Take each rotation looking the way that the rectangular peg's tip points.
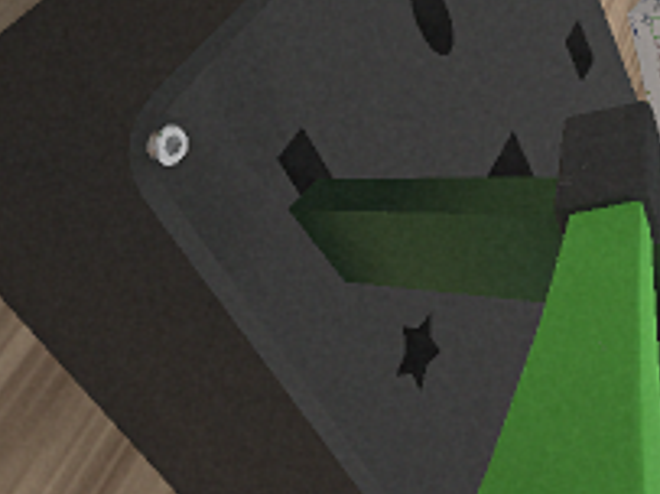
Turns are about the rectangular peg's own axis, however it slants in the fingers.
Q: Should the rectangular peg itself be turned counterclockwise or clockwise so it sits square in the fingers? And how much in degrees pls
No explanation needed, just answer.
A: Clockwise, 7°
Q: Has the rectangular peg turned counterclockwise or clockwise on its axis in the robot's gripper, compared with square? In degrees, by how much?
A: Counterclockwise, 7°
